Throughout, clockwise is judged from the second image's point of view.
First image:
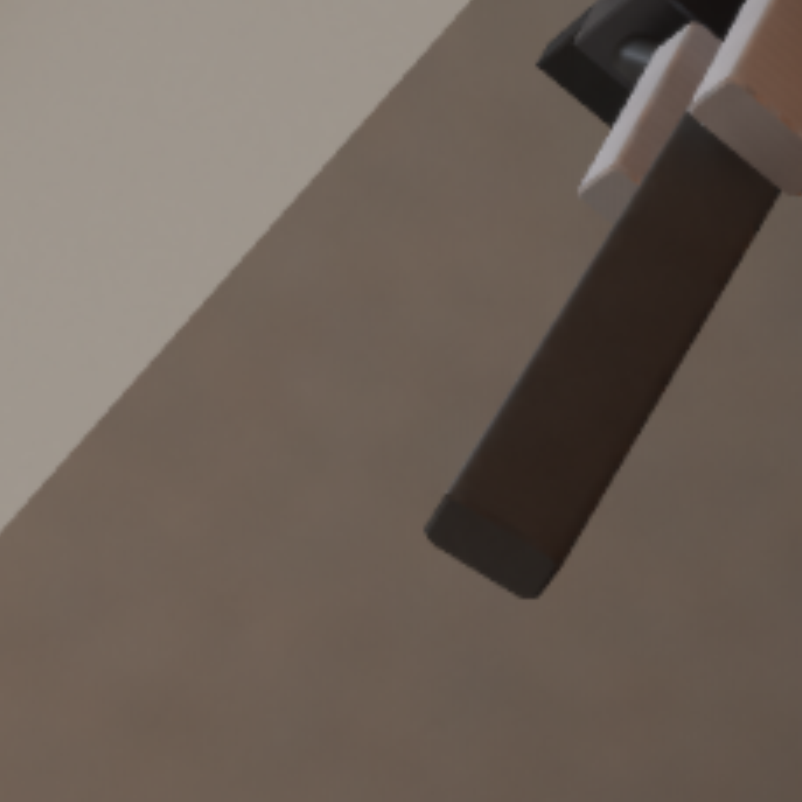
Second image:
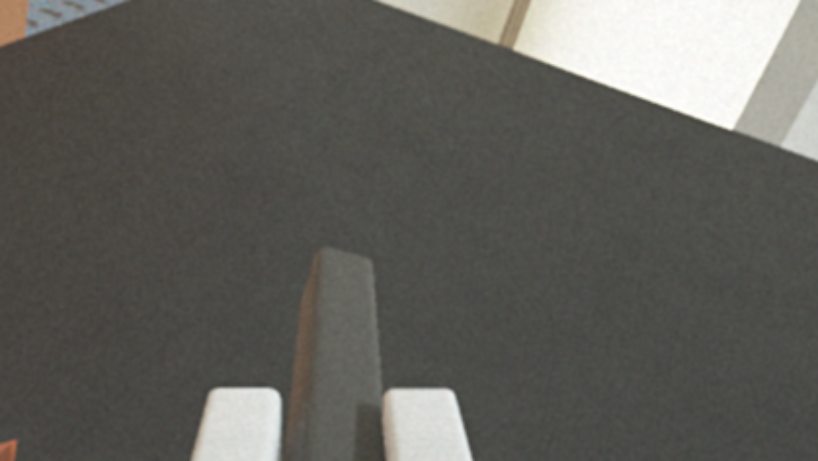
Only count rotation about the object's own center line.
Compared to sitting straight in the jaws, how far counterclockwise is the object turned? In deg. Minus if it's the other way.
-16
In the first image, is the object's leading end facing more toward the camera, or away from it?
toward
